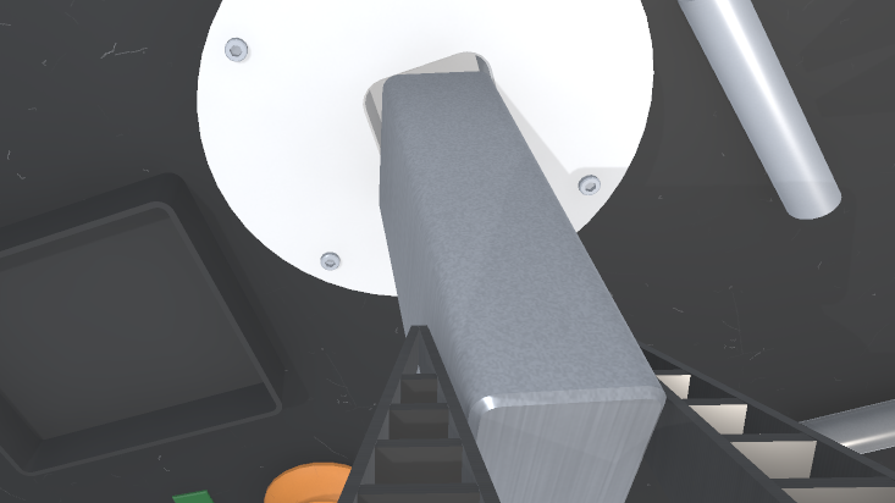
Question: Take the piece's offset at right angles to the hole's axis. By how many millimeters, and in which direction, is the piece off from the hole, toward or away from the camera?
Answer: 3.4 mm toward the camera

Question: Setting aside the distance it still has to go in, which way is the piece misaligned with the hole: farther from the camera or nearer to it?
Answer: Nearer

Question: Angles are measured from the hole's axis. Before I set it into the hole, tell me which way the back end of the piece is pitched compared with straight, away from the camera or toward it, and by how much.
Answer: Away from the camera by 5°

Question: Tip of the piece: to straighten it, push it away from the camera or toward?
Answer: Away

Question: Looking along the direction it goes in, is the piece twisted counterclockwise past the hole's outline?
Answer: No.

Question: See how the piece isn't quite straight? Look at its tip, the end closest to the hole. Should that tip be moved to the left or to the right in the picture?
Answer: Right

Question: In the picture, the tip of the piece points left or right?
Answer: left

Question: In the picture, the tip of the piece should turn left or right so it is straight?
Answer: right

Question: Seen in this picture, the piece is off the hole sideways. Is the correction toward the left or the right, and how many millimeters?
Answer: Toward the right, 3.0 mm

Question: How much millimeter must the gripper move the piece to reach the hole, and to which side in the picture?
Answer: 3.0 mm to the right
